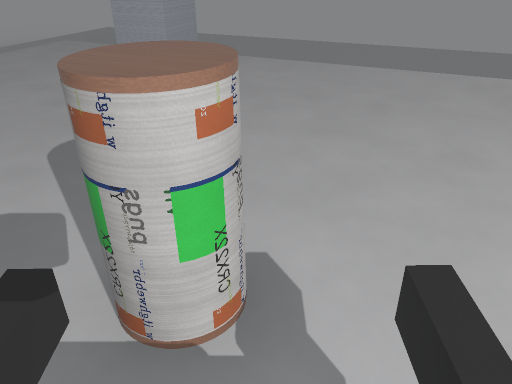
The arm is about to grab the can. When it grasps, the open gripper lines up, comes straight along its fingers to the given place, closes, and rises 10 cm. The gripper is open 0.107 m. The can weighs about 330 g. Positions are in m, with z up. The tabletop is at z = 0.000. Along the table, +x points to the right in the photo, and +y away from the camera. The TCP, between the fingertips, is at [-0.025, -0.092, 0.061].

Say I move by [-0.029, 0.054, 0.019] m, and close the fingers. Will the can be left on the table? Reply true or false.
false
